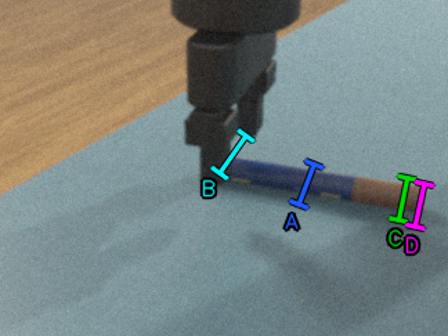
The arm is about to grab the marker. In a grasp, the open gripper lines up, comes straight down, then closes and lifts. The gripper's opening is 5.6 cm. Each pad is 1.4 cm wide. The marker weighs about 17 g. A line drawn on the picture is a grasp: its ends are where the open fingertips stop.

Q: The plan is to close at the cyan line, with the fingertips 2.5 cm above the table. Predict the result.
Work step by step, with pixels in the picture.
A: Open fingertips: (219, 173) and (246, 135)
Way in: clear.
Between the pads: nothing. They close 0.9 cm short of it.
Answer: The fingers miss it, and close on air.
